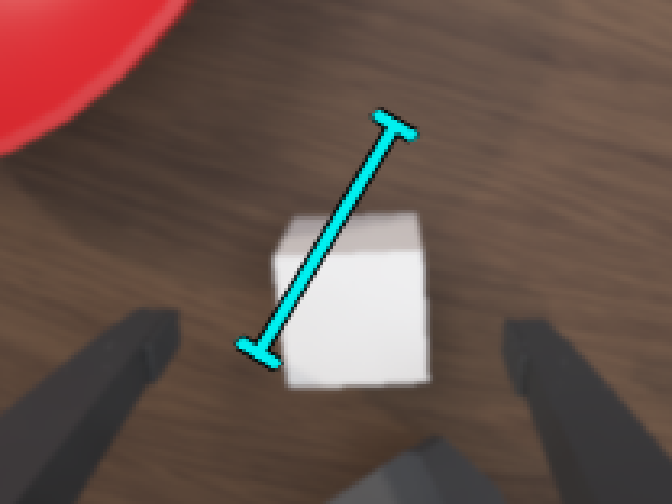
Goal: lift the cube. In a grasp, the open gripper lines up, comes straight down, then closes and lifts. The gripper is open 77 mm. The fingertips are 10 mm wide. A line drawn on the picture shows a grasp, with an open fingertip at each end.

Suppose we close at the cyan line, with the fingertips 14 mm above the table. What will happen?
It slips out as the fingers close.
